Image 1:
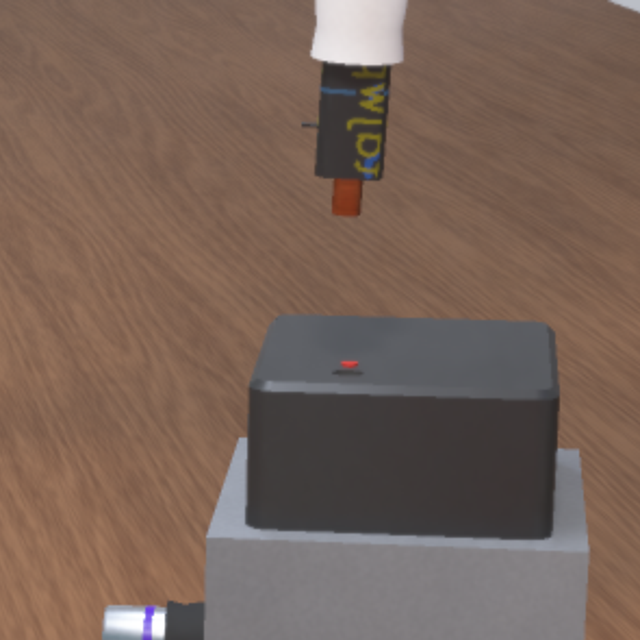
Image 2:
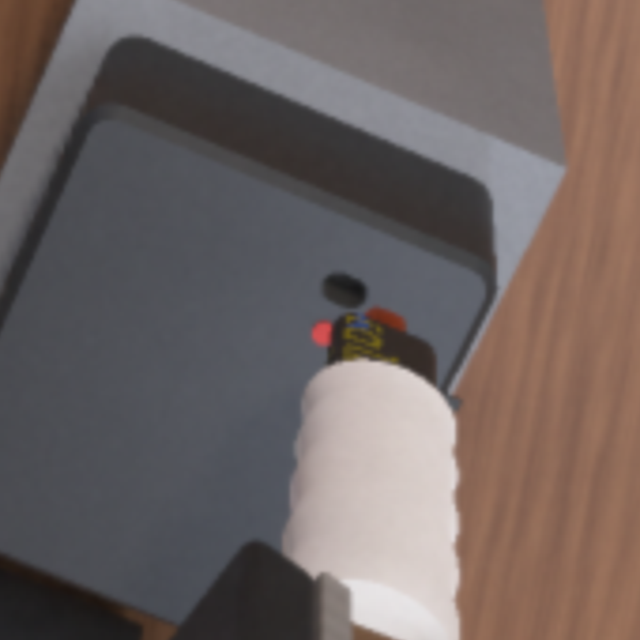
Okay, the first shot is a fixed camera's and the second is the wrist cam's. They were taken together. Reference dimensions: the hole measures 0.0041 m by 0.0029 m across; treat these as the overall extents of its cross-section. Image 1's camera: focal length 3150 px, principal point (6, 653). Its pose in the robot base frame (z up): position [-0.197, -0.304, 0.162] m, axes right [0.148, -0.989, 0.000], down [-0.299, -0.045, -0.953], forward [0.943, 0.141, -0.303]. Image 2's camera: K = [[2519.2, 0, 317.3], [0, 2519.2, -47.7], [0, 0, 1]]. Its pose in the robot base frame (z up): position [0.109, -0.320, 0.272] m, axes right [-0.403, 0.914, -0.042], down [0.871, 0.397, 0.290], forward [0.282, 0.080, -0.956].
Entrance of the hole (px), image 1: (347, 372)
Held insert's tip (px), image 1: (345, 213)
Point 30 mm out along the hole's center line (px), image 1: (355, 133)
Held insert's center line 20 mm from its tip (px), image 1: (357, 49)
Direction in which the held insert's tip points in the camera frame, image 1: [-0.03, 0.92, 0.39]
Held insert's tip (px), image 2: (384, 324)
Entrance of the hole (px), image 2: (344, 290)
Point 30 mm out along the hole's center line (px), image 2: (331, 460)
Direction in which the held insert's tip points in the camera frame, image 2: [0.05, -0.20, 0.98]
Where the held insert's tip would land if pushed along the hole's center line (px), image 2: (388, 215)
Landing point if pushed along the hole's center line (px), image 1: (340, 386)

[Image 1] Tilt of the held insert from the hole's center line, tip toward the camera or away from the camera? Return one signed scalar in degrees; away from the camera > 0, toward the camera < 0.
4.9

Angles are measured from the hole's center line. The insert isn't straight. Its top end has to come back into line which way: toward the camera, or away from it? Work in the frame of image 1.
away

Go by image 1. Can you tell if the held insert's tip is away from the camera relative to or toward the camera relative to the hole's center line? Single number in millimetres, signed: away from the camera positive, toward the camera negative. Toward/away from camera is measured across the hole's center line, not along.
-7.9

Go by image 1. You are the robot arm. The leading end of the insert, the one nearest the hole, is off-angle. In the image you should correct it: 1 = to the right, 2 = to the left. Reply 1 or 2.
1

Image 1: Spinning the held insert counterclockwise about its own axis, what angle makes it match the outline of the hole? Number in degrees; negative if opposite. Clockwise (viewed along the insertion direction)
-2.2

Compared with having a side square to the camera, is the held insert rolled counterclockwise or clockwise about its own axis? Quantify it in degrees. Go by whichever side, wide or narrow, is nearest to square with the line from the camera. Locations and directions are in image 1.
Can't tell exactly from this view: probably between 9.0° clockwise and 25.0° counterclockwise. I'd look again from closer, or from another side.
